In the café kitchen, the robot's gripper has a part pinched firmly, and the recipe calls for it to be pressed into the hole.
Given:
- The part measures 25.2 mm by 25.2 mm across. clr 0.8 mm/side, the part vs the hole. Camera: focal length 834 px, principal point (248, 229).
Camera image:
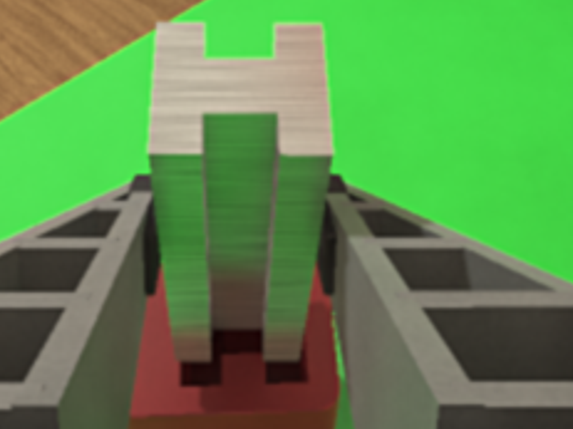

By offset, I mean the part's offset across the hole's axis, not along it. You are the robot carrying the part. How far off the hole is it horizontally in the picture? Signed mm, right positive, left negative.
-1 mm
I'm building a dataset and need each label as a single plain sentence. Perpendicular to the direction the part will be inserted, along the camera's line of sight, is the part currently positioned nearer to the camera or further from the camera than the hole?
It is positioned further from the camera.
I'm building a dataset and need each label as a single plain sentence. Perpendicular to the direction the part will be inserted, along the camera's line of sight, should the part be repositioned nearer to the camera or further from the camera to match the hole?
It should be repositioned nearer to the camera.
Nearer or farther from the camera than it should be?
farther
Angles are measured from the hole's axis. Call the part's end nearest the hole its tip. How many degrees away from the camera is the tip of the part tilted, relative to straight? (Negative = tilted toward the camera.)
5.1°
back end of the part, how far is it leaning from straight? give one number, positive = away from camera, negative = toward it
-5.1°
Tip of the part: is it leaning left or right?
Left.
